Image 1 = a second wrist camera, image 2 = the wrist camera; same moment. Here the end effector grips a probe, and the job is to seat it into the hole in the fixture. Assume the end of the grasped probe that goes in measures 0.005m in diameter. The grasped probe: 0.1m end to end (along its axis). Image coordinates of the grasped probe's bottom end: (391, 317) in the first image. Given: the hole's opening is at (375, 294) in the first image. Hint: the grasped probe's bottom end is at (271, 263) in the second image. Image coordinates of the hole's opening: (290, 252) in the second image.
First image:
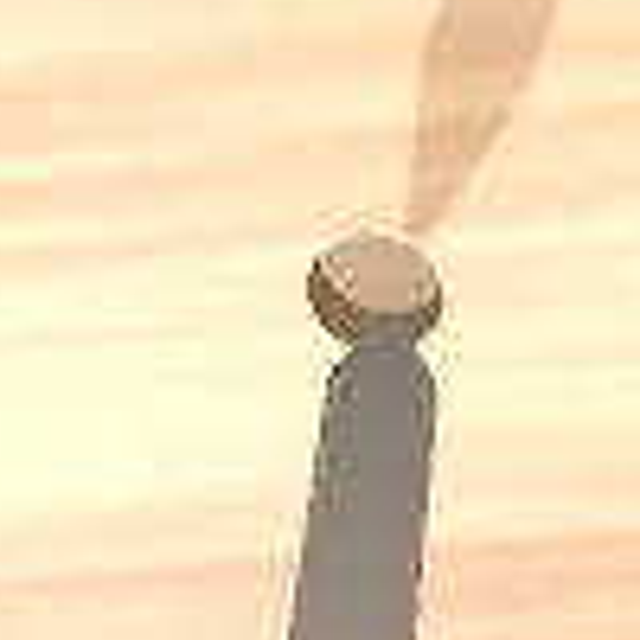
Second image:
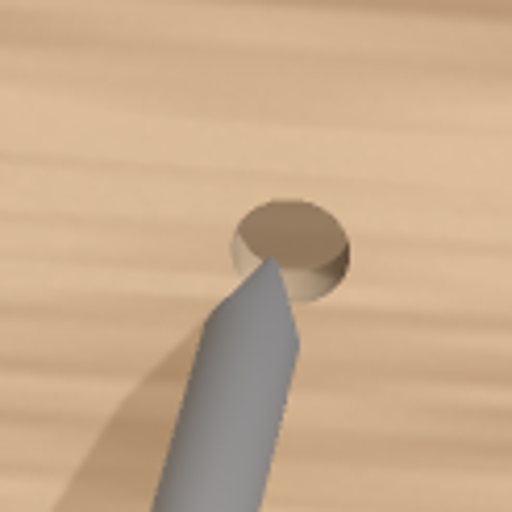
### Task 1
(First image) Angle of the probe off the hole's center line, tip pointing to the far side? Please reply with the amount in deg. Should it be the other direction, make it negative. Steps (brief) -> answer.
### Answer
Tip at (391, 317)
20 mm back along its center line: (364, 537)
If it were straight, that would be at (333, 560)
The difference has a component of 28.3 px to the near side
At about 19.31 px/mm, that's 28.3 / 19.31 = 1.5 mm
Its tail end leans asin(1.5 / 20) = 4° that way, so its tip points to the far side
So: 4
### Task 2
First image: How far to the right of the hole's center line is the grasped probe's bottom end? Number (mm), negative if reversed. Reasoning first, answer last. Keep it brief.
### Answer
Tip at (391, 317), hole at (375, 294)
Gap along the axis ≈ 1.8 mm
Pushed straight in, it lands at (396, 297)
Its miss has a component of 20.8 px right
Scale that way ≈ 21.67 px/mm
Offset = 20.8 / 21.67 = 1.0 mm
So: 1.0
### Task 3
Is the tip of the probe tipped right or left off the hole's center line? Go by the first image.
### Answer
Left
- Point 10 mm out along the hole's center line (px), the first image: (347, 408)
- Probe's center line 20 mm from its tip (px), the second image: (214, 477)
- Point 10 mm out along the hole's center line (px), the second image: (279, 345)
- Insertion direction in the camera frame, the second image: [0.00, -0.62, 0.78]
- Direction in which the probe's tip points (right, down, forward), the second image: [0.08, -0.65, 0.76]
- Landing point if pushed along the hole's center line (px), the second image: (273, 247)
